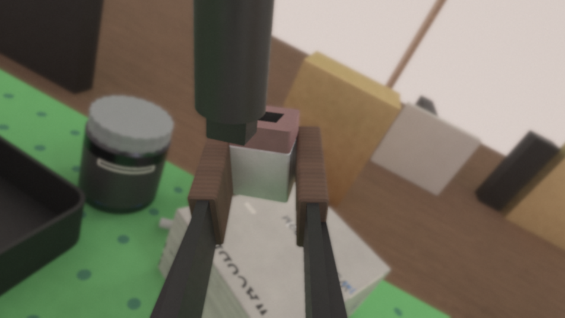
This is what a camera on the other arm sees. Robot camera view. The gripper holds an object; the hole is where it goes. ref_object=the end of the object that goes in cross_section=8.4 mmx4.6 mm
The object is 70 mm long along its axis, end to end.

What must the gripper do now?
Swing the object's back end 5.0 degrees left and 2.1 degrees farther from the camera, pivoting on its tip. Shift the object 7.5 mm right and 30.6 mm farther from the camera. Then guide it straight in.
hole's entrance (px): [264, 116]
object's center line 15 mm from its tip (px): [232, 49]
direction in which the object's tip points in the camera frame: [-0.11, 0.80, 0.59]
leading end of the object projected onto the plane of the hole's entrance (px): [233, 189]
